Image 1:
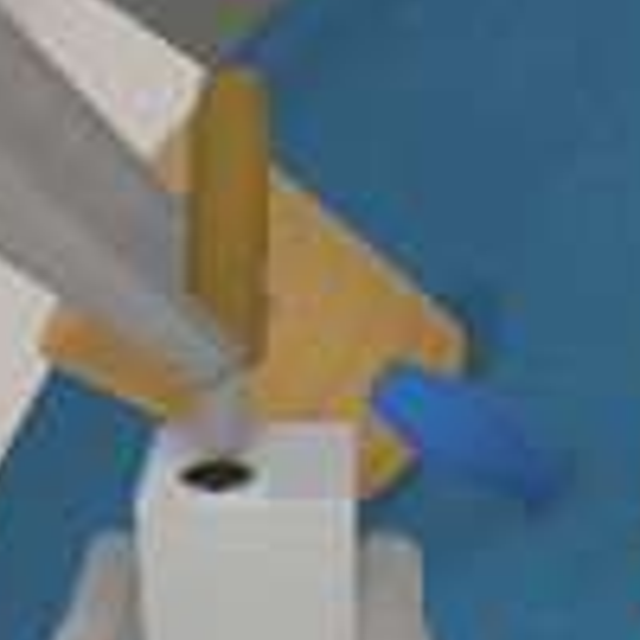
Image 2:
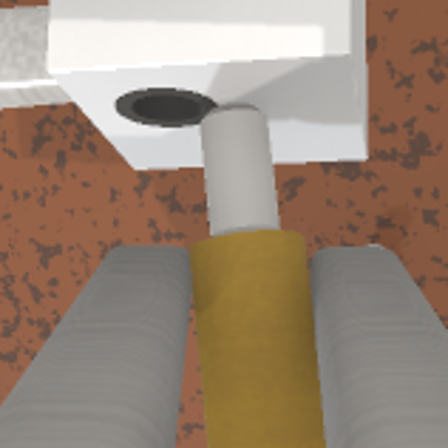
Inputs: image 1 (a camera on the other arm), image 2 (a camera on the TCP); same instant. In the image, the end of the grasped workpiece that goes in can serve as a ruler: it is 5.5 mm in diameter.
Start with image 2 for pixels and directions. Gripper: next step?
Swing the grasped workpiece's rear end 6.6 deg left, pivoting on its tip. Move the grasped workpiece 5.3 mm left and 1.1 mm farther from the camera. Then push it straight in.
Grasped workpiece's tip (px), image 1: (221, 451)
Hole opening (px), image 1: (217, 475)
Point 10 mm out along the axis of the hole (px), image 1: (214, 392)
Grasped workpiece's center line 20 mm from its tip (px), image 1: (225, 281)
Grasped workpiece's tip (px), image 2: (232, 111)
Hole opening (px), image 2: (167, 108)
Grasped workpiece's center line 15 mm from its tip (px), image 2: (252, 294)
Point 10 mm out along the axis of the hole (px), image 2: (163, 227)
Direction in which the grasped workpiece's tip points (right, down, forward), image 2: [-0.10, -0.98, 0.18]
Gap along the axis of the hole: 0.6 mm
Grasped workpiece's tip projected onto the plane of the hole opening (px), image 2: (232, 104)
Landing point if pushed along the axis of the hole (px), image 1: (221, 455)
